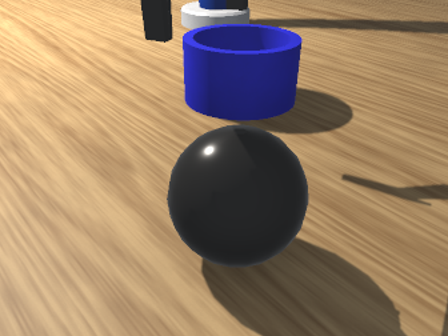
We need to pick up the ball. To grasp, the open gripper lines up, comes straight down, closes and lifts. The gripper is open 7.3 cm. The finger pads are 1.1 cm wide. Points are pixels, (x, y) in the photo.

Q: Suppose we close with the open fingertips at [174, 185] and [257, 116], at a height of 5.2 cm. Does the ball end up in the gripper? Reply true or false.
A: false
